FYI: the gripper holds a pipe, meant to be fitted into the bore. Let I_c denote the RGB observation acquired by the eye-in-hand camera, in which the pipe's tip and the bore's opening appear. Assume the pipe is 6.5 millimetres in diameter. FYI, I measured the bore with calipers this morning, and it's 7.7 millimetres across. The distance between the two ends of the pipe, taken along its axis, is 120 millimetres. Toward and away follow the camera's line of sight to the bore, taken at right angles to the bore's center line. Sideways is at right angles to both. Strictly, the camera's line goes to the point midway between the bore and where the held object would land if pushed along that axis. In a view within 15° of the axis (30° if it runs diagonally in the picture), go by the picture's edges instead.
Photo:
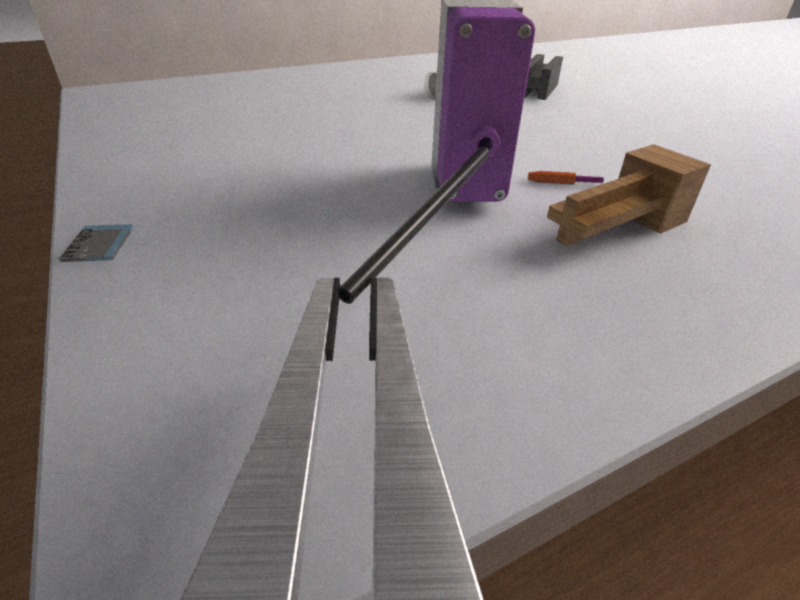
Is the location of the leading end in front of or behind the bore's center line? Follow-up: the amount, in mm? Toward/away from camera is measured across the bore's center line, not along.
3 mm in front
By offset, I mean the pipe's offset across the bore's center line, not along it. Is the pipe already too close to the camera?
Yes
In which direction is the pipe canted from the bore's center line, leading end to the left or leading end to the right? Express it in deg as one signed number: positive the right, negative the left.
28
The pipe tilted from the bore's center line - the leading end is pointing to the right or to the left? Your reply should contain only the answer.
right
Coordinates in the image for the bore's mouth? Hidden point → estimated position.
(485, 144)
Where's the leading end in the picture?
(483, 153)
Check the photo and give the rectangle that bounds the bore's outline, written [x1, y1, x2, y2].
[478, 137, 493, 152]
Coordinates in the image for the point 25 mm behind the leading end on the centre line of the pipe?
(462, 174)
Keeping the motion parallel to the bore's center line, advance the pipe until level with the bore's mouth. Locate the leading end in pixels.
(478, 141)
